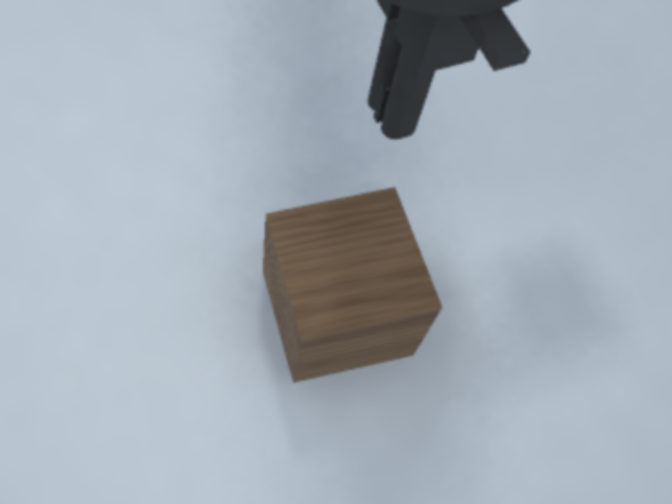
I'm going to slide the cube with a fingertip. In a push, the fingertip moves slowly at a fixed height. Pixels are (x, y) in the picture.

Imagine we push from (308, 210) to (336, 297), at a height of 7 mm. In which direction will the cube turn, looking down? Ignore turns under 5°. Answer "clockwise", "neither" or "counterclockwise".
neither

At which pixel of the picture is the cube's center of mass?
(342, 287)

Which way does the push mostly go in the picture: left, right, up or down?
down
